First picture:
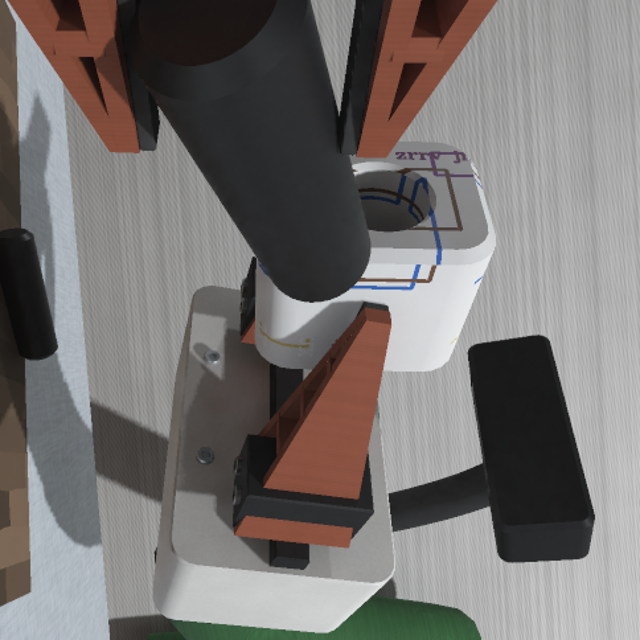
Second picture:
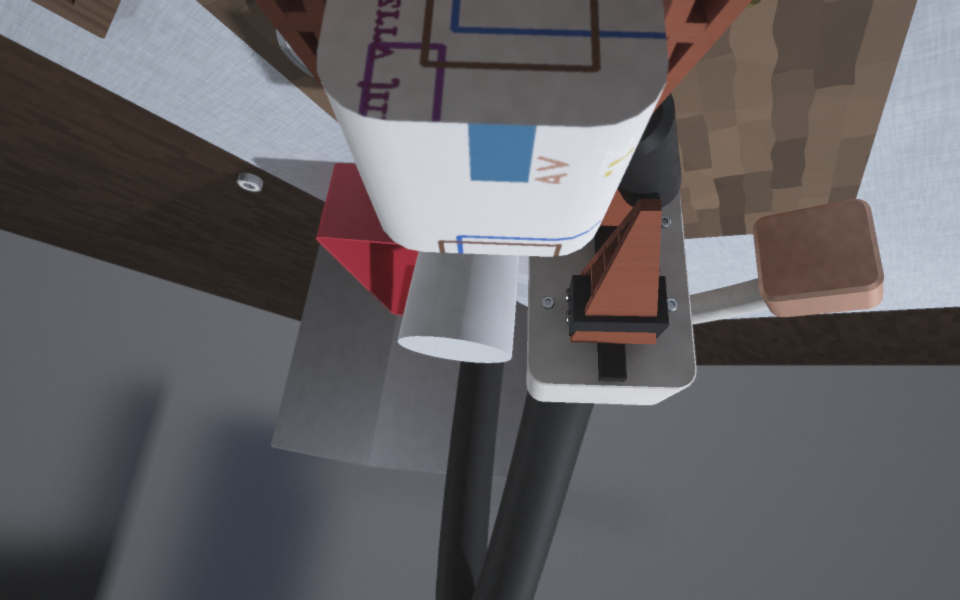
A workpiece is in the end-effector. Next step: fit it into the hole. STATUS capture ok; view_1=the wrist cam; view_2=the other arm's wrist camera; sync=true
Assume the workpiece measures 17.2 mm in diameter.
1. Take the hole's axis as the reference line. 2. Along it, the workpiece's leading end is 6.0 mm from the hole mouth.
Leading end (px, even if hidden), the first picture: (319, 257)
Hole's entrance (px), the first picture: (381, 195)
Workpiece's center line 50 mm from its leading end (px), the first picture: (224, 39)
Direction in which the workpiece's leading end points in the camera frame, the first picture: [0.28, 0.22, 0.93]
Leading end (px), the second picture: (626, 112)
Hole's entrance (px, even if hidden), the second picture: (499, 148)
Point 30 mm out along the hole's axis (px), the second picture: (496, 227)
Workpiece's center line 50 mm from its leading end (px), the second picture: (648, 178)
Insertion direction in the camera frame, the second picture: [-0.01, -0.32, -0.95]
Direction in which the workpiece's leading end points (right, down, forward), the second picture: [-0.39, -0.03, -0.92]
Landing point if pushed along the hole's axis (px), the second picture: (635, 90)
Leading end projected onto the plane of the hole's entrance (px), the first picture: (316, 283)
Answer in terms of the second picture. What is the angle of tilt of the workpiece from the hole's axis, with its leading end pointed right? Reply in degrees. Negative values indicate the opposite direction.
-18
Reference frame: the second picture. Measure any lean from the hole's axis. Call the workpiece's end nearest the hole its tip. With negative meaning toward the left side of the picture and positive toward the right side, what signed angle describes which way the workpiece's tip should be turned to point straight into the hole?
+18°
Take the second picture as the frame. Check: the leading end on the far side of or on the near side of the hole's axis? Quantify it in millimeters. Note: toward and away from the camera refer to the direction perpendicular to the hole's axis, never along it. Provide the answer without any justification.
Far side, 18.1 mm
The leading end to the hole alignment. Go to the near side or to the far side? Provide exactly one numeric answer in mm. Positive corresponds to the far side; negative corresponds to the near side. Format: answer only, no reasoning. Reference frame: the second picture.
-18.1
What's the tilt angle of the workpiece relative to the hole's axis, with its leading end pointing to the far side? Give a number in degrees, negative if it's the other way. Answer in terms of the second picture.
-22
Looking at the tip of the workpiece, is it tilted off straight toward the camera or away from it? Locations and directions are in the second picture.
Toward
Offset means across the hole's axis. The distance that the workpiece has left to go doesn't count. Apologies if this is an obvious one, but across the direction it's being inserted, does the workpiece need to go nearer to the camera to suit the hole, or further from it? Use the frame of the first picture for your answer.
further
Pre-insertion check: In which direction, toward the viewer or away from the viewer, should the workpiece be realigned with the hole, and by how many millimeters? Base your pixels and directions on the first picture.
Away from the viewer, 26.2 mm
